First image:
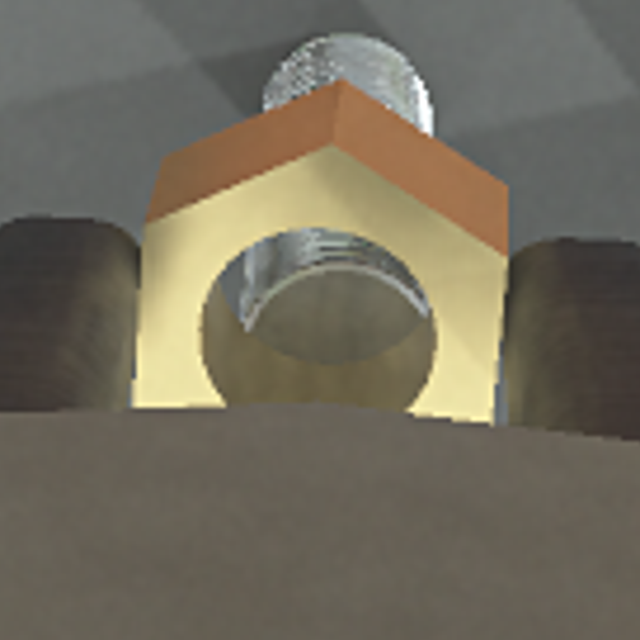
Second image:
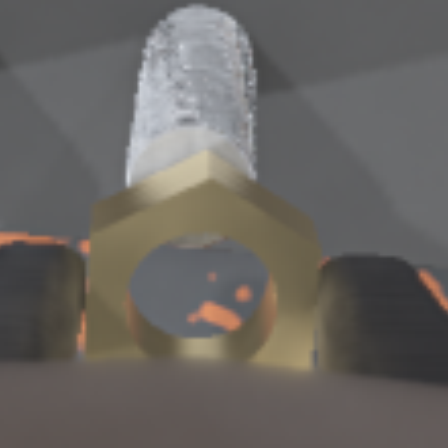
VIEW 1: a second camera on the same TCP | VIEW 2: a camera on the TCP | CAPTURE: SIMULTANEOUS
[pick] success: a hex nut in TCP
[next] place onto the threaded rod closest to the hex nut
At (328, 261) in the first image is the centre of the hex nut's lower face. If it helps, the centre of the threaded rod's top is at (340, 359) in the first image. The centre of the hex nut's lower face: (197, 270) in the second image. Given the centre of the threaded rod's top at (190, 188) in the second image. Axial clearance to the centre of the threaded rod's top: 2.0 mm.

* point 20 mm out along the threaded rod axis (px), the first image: (335, 538)
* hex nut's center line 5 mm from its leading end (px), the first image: (322, 305)
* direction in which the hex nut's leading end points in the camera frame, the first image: [0.11, -0.39, 0.91]
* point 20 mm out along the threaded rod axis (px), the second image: (184, 284)
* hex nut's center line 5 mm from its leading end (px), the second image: (199, 291)
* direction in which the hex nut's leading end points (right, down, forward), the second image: [0.02, -0.28, 0.96]
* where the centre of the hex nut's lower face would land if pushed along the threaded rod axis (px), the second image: (197, 261)
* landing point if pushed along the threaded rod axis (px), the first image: (329, 246)

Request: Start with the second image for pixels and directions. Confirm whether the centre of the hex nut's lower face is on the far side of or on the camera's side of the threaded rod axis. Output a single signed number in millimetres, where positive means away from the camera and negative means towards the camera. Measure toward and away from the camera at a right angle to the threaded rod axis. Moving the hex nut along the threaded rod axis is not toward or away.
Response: 6

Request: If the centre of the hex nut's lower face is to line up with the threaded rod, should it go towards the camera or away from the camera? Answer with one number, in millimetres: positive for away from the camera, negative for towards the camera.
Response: -6

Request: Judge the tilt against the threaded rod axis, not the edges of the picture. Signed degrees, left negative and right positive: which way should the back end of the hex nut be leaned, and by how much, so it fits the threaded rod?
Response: -2°

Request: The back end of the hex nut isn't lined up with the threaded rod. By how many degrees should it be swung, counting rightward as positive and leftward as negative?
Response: -2°

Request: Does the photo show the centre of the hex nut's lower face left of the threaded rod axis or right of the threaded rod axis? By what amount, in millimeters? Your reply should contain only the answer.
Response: right, 1 mm

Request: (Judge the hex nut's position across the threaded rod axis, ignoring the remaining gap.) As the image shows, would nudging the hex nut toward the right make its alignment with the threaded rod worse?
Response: Yes
